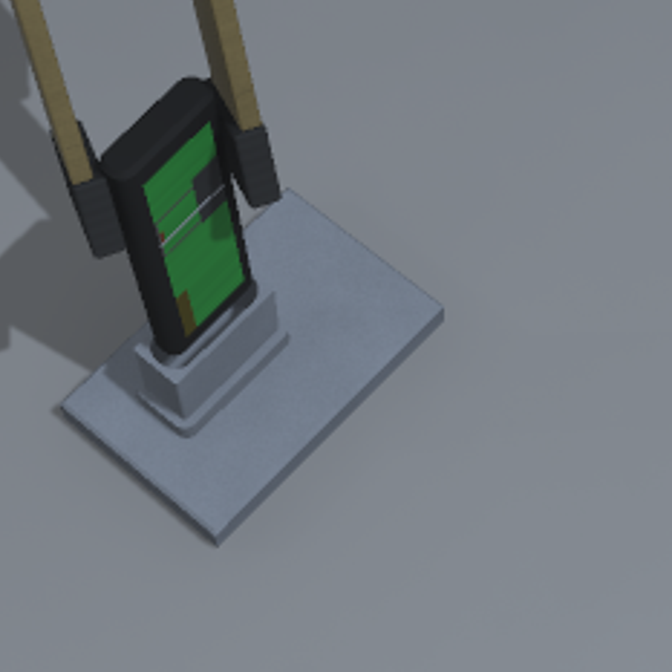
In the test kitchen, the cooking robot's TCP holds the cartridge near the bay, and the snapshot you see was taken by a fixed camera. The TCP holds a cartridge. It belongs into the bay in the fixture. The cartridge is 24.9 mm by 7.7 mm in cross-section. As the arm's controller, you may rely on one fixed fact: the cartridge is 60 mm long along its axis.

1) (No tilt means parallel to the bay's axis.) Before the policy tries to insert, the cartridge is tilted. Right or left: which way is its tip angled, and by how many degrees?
Right, 2 degrees

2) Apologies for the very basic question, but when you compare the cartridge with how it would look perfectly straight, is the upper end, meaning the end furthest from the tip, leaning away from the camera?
Yes

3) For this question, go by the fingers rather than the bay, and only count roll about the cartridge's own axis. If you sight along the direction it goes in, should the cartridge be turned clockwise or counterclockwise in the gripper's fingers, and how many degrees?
Clockwise, 30 degrees

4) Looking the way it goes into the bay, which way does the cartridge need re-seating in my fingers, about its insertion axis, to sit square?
Clockwise

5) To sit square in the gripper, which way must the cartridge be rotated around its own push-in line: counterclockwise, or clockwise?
It must be rotated clockwise, by 30 degrees.
